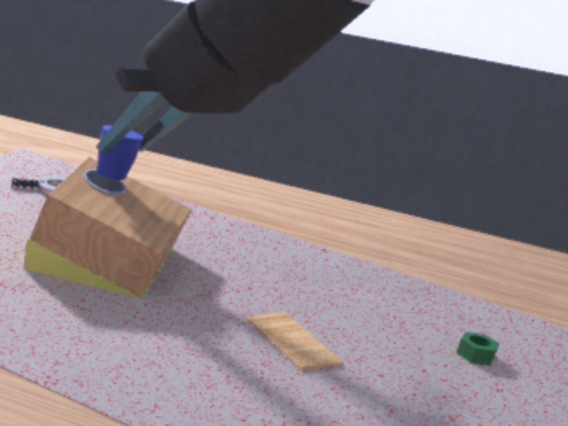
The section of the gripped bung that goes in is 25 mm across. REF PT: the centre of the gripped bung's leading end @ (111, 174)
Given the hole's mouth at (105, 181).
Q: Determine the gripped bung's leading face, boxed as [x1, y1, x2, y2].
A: [96, 169, 125, 180]

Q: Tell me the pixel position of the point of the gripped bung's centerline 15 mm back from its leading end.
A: (117, 152)

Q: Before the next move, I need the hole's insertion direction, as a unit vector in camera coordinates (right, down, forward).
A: [-0.35, 0.80, 0.48]

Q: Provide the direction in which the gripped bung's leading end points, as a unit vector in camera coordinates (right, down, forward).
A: [-0.25, 0.91, 0.33]

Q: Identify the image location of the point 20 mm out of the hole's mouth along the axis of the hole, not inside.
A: (117, 154)

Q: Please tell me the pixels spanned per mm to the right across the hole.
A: 1.6

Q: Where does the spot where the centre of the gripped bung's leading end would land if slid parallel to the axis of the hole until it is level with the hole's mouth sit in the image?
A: (109, 178)

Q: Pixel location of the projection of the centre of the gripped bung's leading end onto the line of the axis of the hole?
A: (106, 177)

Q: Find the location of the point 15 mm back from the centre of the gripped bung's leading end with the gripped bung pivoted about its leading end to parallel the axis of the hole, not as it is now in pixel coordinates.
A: (120, 154)

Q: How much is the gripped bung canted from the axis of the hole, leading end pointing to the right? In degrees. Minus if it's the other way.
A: +8

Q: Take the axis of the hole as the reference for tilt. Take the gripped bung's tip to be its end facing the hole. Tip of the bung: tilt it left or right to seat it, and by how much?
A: Left by 8°

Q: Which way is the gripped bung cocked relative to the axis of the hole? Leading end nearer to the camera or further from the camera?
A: Nearer

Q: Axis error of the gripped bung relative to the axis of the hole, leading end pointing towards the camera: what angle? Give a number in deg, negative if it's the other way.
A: +9

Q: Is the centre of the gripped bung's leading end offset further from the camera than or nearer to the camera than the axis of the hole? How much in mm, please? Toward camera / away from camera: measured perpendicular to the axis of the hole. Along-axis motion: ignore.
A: Can't tell exactly from this view: probably between 0.0 mm and 12.0 mm further. I'd look again from closer, or from another side.
